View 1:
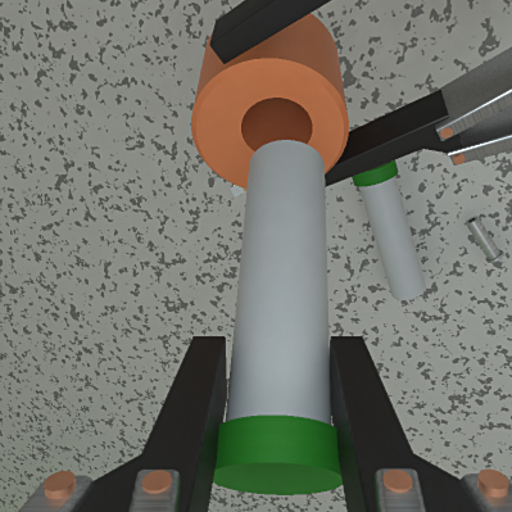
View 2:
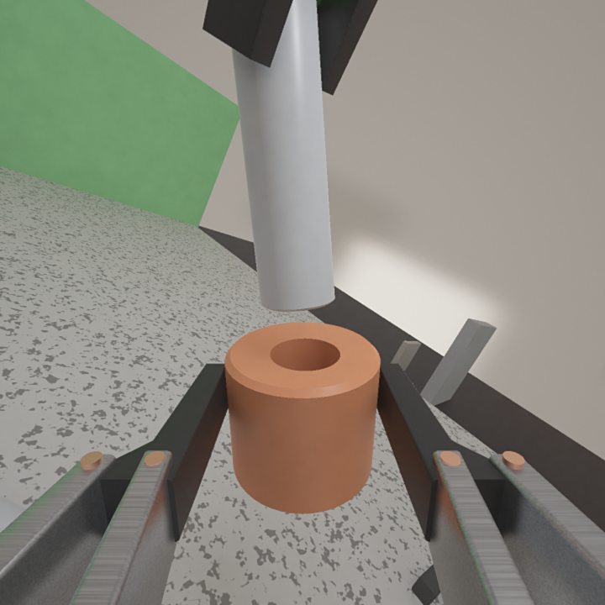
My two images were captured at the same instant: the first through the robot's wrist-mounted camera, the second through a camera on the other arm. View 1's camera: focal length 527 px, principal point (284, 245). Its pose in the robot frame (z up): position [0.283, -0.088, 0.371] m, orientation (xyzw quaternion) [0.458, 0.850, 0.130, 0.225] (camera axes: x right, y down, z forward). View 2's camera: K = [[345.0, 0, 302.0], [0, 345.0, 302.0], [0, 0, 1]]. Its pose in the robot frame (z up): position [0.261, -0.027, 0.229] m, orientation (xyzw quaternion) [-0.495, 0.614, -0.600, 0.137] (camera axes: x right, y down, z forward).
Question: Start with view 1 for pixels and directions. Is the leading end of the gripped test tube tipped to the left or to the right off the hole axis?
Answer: right

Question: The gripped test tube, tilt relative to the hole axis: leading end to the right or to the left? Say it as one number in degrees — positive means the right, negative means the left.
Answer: 2

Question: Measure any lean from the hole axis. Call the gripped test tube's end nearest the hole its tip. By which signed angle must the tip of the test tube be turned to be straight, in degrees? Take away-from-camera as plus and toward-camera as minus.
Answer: +7°

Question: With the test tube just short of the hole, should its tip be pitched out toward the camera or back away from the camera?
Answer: Back away from the camera
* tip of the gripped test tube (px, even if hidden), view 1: (286, 166)
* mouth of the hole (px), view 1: (276, 129)
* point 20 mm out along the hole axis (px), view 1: (276, 162)
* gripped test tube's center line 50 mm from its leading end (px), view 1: (282, 287)
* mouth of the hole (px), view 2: (305, 353)
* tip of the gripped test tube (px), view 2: (298, 302)
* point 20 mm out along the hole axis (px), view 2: (305, 304)
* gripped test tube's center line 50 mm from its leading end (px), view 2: (284, 152)
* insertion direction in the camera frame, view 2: [0.00, 0.95, 0.32]
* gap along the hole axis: 0.0214 m
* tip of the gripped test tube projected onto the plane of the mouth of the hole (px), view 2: (298, 356)
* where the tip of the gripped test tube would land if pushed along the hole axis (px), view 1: (286, 131)
